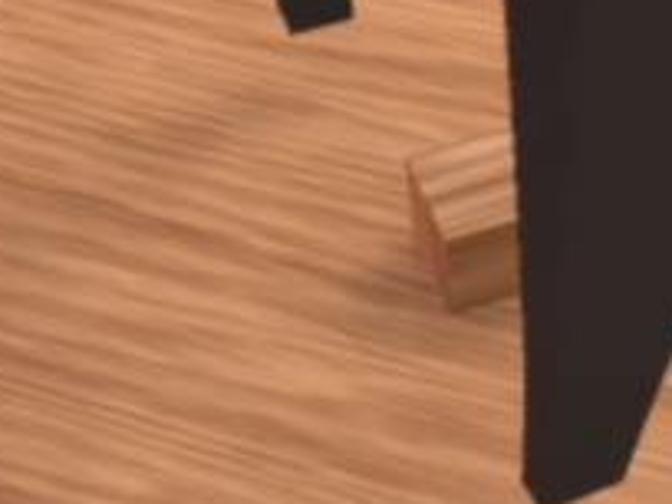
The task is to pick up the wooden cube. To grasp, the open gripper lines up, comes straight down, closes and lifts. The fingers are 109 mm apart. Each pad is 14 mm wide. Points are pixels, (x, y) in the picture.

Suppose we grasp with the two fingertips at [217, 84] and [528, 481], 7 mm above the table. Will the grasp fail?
Yes
